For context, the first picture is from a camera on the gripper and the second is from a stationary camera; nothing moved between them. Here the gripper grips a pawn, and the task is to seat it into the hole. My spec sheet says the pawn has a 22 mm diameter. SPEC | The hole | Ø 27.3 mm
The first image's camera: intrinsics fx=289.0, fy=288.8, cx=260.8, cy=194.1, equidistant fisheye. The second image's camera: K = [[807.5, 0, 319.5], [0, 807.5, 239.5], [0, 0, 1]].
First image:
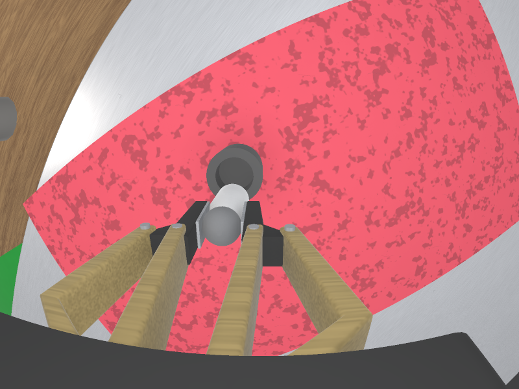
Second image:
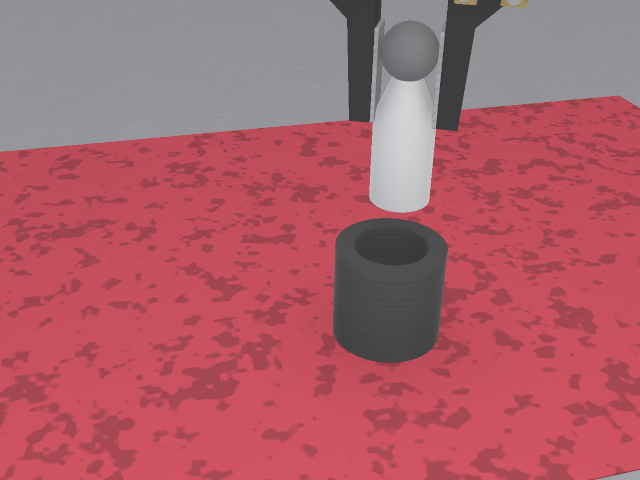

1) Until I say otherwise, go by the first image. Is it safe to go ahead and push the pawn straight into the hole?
Not yet. Shift the pawn 0.0138 m toward the top of the picture. Then slide it straight in.
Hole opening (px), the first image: x=234, y=176
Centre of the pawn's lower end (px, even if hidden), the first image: x=232, y=199
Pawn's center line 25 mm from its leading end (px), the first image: x=228, y=209
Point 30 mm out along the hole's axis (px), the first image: x=229, y=185
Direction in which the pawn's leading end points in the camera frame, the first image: [0.00, -0.22, 0.98]
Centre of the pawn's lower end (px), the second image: x=399, y=198
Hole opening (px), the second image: x=391, y=245
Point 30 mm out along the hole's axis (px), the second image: x=396, y=170
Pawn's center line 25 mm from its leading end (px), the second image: x=403, y=136
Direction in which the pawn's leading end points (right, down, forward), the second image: [-0.01, 0.84, 0.53]
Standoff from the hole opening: 0.0121 m
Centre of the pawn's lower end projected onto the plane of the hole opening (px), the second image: x=396, y=227
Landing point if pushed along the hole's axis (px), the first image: x=234, y=195
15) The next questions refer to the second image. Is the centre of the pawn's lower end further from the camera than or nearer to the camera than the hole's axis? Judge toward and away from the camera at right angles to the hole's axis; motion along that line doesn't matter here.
Further
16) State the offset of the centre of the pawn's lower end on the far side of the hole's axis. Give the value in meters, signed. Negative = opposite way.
0.0137
